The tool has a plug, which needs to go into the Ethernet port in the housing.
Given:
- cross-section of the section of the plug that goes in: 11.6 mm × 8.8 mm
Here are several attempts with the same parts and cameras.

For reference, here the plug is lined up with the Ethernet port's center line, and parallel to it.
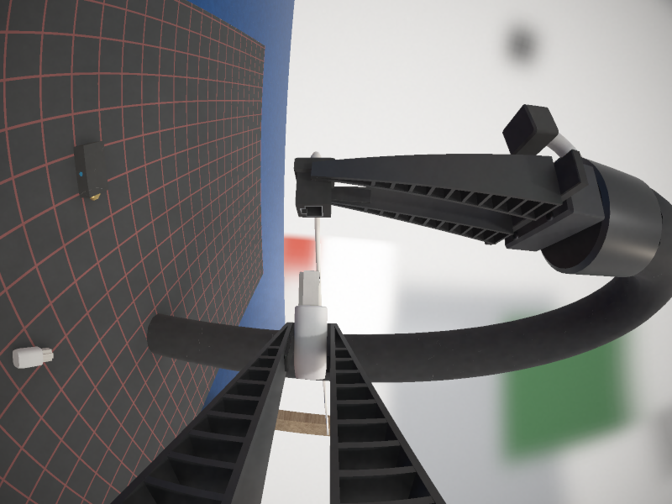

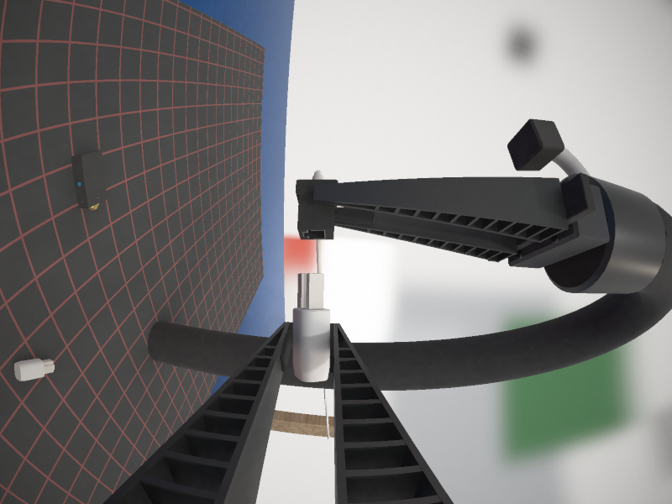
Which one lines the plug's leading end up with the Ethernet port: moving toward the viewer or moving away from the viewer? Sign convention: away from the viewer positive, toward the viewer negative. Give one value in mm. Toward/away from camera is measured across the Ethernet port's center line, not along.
4
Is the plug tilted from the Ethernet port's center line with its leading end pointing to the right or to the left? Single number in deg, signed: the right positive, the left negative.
-0.4
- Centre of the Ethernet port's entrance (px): x=316, y=234

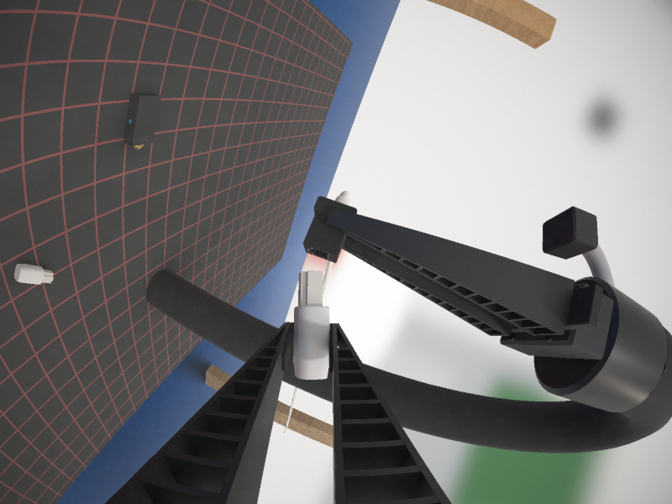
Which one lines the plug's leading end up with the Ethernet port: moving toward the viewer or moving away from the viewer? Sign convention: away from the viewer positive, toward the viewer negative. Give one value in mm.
5
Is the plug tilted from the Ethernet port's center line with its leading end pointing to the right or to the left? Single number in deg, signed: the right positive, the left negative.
-19.7
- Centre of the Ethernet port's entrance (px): x=320, y=253

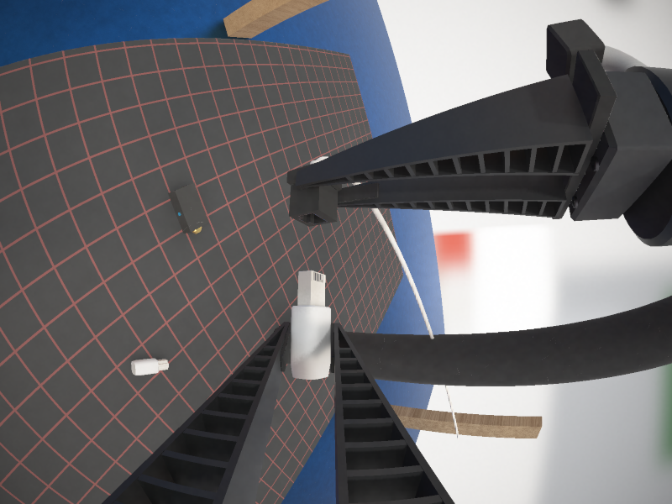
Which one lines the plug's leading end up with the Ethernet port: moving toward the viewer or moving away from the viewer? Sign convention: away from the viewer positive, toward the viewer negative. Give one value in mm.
0
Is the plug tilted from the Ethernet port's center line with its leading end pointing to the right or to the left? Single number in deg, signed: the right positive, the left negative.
0.0
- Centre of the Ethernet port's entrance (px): x=313, y=218
